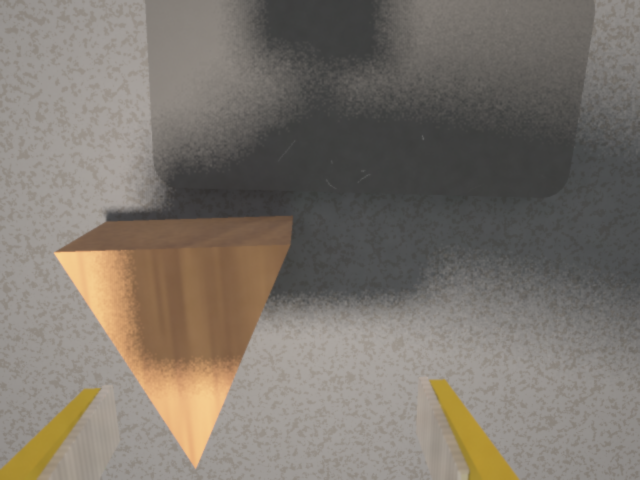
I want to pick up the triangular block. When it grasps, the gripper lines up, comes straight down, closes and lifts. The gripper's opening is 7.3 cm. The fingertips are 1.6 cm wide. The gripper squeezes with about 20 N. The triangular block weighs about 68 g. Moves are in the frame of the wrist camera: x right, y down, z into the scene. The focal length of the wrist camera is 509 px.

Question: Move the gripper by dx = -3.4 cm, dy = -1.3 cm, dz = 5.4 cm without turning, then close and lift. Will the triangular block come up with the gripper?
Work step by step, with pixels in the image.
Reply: Open fingertips: [80, 324] and [290, 319]
Their height above the table: 2.4 cm
Way in: clear.
The fingers overlap it by 1.8 cm from their tips.
Width at the pads: 4.8 cm
Once gripped, the pads press on it about 25° from head-on.
Weight: about 68 g
Center of mass: [194, 303], 0.5 cm horizontally from the middle of where it's gripped
The pads can hold that.
Answer: Yes.

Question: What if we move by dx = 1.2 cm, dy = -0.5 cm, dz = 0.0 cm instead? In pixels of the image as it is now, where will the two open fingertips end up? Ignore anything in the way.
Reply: [164, 391] and [463, 384]

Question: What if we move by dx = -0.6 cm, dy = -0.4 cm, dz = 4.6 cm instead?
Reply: [154, 353] and [373, 348]

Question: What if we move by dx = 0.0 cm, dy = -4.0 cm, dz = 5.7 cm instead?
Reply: [181, 244] and [386, 240]
